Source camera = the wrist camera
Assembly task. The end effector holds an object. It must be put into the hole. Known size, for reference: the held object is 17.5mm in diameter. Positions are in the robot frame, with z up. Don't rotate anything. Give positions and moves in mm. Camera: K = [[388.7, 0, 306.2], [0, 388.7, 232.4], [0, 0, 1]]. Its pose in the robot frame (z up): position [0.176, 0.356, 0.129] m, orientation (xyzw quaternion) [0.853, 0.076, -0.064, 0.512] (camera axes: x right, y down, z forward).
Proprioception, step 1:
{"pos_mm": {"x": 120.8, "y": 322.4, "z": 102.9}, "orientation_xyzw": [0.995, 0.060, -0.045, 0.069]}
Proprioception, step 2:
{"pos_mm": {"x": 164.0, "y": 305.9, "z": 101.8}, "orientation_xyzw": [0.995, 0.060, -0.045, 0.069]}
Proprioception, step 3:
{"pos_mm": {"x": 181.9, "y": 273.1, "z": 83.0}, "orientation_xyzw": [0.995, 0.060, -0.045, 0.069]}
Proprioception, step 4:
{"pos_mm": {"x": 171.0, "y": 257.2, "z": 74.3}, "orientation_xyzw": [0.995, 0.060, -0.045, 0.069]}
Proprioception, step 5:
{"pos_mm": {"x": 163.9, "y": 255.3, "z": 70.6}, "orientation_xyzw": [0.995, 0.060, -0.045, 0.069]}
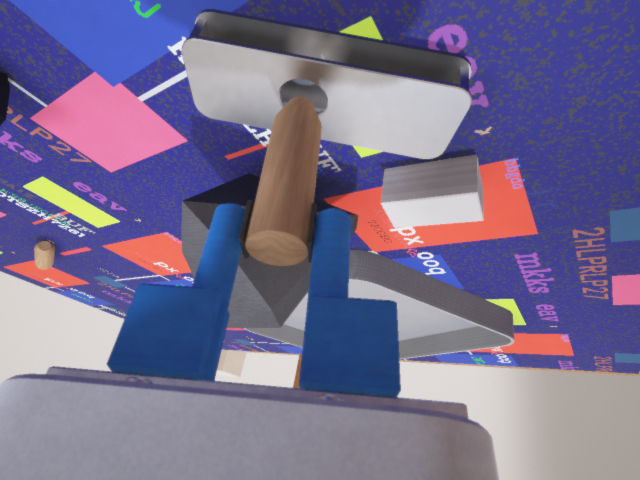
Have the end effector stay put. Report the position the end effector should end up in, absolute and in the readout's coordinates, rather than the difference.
{"x": 163.9, "y": 255.3, "z": 70.6}
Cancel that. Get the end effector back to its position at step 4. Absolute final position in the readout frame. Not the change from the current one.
{"x": 171.0, "y": 257.2, "z": 74.3}
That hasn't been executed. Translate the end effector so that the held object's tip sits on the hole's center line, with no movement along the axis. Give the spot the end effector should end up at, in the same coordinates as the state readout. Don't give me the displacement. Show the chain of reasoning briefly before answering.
Now at {"x": 163.9, "y": 255.3, "z": 70.6}
Move by {"x": 0.1, "y": 0.9, "z": 0.0}
x: 163.9 + 0.1 = 164.0
y: 255.3 + 0.9 = 256.2
z: 70.6 + 0.0 = 70.6
So: {"x": 164.0, "y": 256.2, "z": 70.6}
